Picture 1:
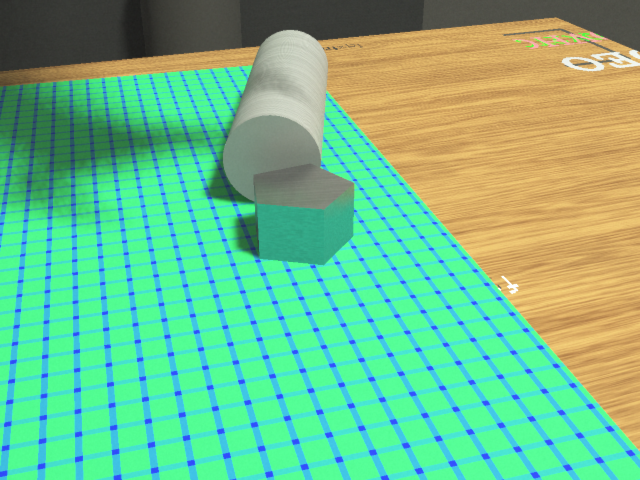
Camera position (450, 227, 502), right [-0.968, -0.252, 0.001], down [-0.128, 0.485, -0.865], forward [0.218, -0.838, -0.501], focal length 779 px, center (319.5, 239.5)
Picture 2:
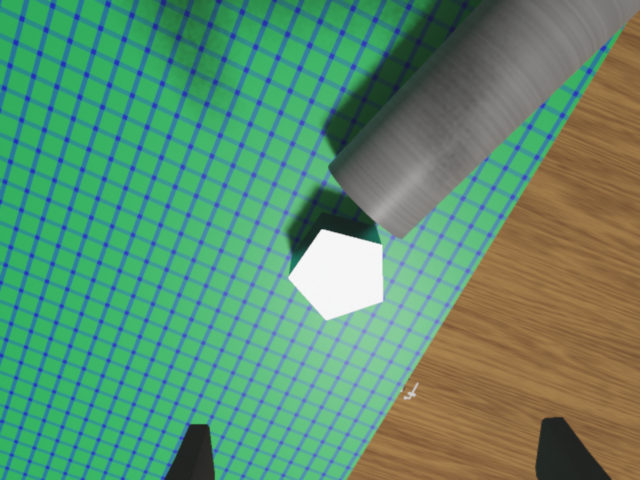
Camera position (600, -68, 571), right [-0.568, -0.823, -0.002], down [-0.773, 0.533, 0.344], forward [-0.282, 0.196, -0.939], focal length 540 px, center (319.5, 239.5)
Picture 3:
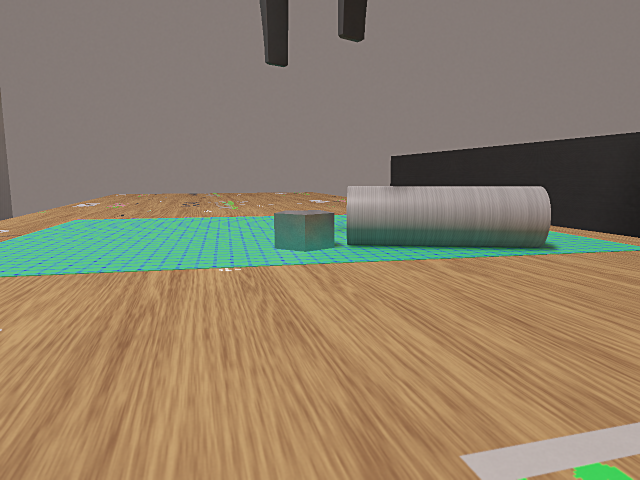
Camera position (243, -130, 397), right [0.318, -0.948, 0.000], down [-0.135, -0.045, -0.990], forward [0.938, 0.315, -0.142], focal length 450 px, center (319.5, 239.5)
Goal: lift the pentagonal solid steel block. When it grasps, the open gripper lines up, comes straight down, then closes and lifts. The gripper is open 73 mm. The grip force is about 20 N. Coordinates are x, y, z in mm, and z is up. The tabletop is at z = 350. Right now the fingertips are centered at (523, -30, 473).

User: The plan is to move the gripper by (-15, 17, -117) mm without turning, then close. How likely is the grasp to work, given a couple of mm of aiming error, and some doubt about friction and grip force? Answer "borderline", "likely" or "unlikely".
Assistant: borderline
